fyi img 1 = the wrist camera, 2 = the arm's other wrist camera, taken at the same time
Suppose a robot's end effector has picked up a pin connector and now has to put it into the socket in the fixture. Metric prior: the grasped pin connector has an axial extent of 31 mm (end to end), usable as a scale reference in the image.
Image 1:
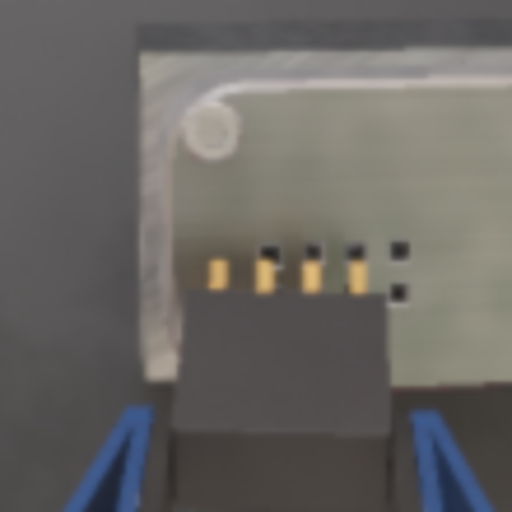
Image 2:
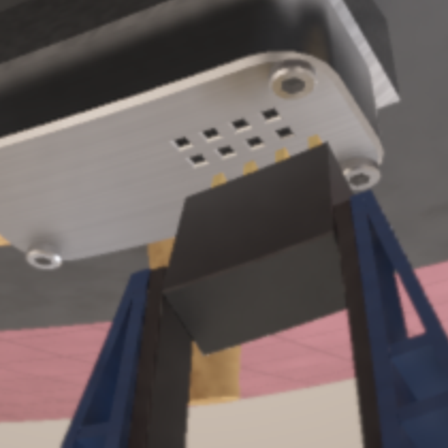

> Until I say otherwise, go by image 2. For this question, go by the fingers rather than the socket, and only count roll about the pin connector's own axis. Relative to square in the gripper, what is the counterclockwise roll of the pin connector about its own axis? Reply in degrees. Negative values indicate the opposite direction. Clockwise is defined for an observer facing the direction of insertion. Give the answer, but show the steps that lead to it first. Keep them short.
Across its tip, its midline runs from [222, 193] to [326, 152]
Square in the fingers, that would run from [222, 193] to [326, 152]
So it's rolled about 0°
=> 0
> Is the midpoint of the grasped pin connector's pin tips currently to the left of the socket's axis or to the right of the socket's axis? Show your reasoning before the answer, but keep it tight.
Tip at [274, 173], socket at [232, 139]
Gap along the axis ≈ 8.4 mm
Pushed straight in, it lands at [272, 129]
Its miss has a component of 40.0 px right
Scale that way ≈ 6.47 px/mm
Offset = 40.0 / 6.47 = 6.2 mm
=> right
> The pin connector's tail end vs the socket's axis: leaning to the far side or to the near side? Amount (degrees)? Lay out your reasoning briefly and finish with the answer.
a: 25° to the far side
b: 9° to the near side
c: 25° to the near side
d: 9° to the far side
If it were straight, the pin connector would be seen about 54° from end-on
It's seen about 29° from end-on
Its tail end leans 54 - 29 = 25° to the near side, so its tip points to the far side
=> c
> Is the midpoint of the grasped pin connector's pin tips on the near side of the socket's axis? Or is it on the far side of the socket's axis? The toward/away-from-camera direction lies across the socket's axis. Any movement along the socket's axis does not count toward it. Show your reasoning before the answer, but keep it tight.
Image 2: tip at [274, 173], socket at [232, 139]
Image 1: tip at [288, 286], socket at [335, 275]
Let g be the gap along the axis, d the offset away from image 2's camera, and s the offset to the right in image 2
s ≈ 6.2 mm
In image 2 it looks 5.2 mm out along the axis: 0.79 g + 0.62 d - 0.02 s = 5.2
In image 1 it looks -5.0 mm across the axis (right is positive): 0.85 d - 0.52 s = -5.0
Solving: g = 8.4 mm, d = -2.1 mm
=> near side
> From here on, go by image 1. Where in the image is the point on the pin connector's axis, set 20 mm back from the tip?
[283, 401]
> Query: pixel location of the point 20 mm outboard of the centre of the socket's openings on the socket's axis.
[361, 313]
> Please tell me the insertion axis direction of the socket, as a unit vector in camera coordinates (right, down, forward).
[-0.12, -0.05, 0.99]
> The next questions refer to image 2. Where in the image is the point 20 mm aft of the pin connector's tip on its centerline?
[269, 248]
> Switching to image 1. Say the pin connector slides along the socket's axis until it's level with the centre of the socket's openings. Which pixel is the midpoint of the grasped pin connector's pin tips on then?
[280, 271]
